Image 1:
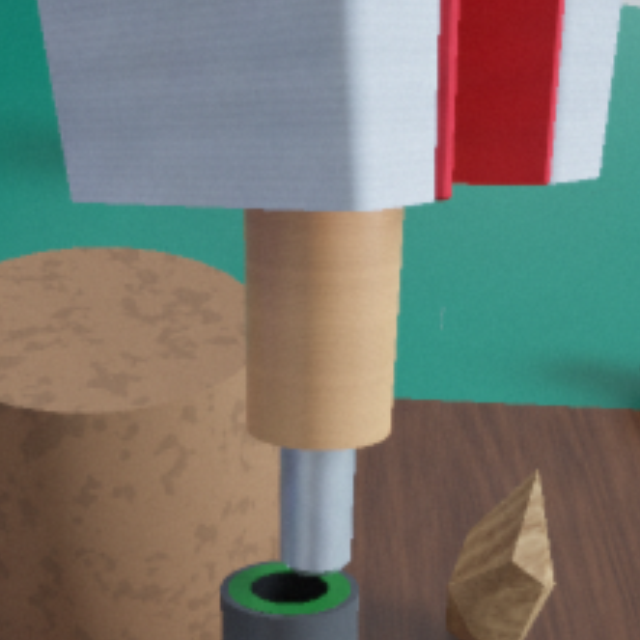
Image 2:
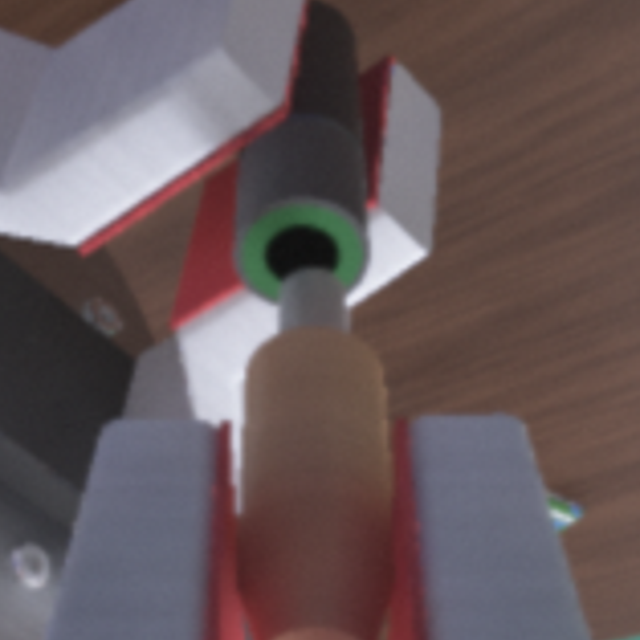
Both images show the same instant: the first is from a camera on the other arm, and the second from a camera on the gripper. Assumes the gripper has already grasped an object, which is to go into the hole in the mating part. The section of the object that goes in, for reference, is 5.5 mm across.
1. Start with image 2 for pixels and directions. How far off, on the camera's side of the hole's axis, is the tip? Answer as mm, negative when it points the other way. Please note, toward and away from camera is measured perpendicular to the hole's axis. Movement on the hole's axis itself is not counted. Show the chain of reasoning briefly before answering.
Image 2: tip at (312, 290), hole at (302, 255)
Image 1: tip at (314, 566), hole at (289, 587)
Let g be the gap along the axis, d the offset away from image 2's camera, and s the offset to the right in image 2
s ≈ 0.8 mm
In image 2 it looks 2.7 mm out along the axis: 0.58 g + 0.82 d = 2.7
In image 1 it looks 1.7 mm out along the axis: 0.91 g - 0.28 d + 0.32 s = 1.7
Solving: g = 2.1 mm, d = 1.8 mm
=> -1.8

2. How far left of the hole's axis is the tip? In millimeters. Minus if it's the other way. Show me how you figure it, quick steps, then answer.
Tip at (312, 290), hole at (302, 255)
Gap along the axis ≈ 2.1 mm
Pushed straight in, it lands at (312, 274)
Its miss has a component of 10.3 px right
Scale that way ≈ 12.36 px/mm
Offset = 10.3 / 12.36 = 0.8 mm
=> -0.8

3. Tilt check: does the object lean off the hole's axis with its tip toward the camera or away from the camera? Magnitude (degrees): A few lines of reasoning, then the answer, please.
If it were straight, the object would be seen about 36° from end-on
It's seen about 37° from end-on
Its tail end leans 37 - 36 = 1° away from the camera, so its tip points toward the camera
=> 1 deg toward

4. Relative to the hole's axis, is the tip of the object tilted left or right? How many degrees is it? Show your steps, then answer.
Tip at (312, 290)
30 mm back along its center line: (315, 572)
If it were straight, that would be at (316, 566)
The difference has a component of 1.5 px left
At about 15.45 px/mm, that's 1.5 / 15.45 = 0.1 mm
Its tail end leans asin(0.1 / 30) = 0° that way
=> 0 deg
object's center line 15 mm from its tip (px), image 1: (319, 371)
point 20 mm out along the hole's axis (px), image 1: (289, 326)
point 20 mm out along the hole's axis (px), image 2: (302, 420)
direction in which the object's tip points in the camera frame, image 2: [-0.01, -0.65, 0.76]
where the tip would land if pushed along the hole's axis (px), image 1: (314, 590)
